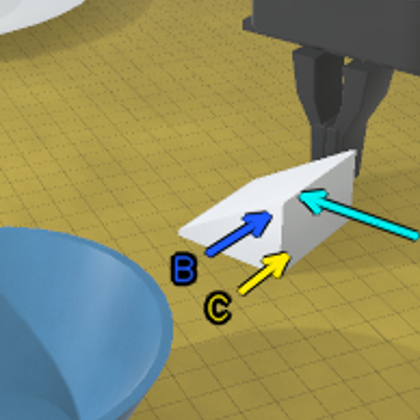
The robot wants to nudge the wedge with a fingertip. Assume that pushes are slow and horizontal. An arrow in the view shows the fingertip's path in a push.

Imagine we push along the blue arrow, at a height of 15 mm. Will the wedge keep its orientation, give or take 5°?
Yes.
